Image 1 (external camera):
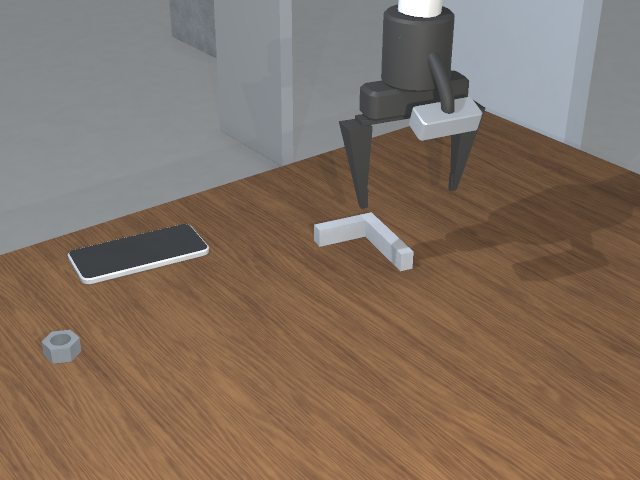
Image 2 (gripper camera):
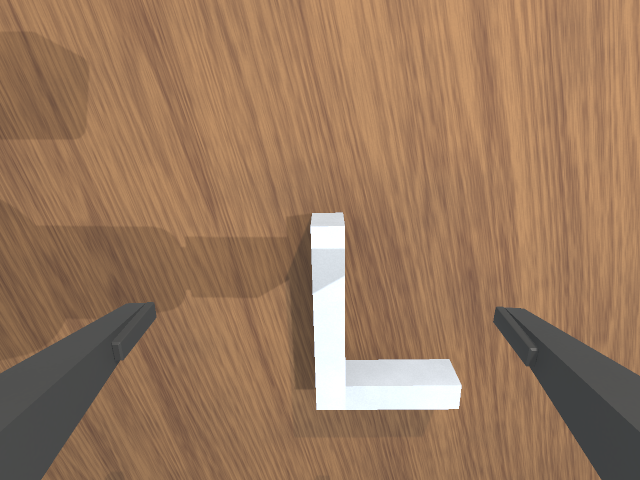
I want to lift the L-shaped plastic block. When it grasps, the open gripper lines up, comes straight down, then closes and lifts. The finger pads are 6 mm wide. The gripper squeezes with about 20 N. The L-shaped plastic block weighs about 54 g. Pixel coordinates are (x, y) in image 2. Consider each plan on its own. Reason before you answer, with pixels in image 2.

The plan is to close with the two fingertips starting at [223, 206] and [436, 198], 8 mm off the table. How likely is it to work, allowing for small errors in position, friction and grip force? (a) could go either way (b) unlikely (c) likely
Way in: clear.
Between the pads: nothing. They close 5 mm to the side of it.
Answer: b

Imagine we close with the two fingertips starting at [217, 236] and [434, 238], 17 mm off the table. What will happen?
Way in: clear.
The fingers overlap it by 5 mm from their tips.
Width at the pads: 15 mm
Once gripped, the pads press on it head-on.
Weight: about 54 g
Center of mass: [356, 341], 64 mm horizontally from the middle of where it's gripped
The pads can hold that.
Answer: It's held firmly, and lifts cleanly.

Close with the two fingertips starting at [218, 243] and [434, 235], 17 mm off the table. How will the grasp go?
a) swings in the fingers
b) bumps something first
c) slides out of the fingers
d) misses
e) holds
Way in: clear.
The fingers overlap it by 6 mm from their tips.
Width at the pads: 15 mm
Once gripped, the pads press on it head-on.
Weight: about 54 g
Center of mass: [356, 341], 63 mm horizontally from the middle of where it's gripped
The pads can hold that.
Answer: e

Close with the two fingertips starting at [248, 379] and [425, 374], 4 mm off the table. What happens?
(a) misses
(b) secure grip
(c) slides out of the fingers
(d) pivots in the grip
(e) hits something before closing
Way in: a finger hits the L-shaped plastic block at [436, 392].
Answer: e

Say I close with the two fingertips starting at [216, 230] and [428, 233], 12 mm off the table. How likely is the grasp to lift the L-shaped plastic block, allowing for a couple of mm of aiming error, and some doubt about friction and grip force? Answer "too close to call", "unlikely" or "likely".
Way in: clear.
The fingers overlap it by 11 mm from their tips.
Width at the pads: 15 mm
Once gripped, the pads press on it head-on.
Weight: about 54 g
Center of mass: [356, 341], 65 mm horizontally from the middle of where it's gripped
The pads can hold that.
Answer: likely
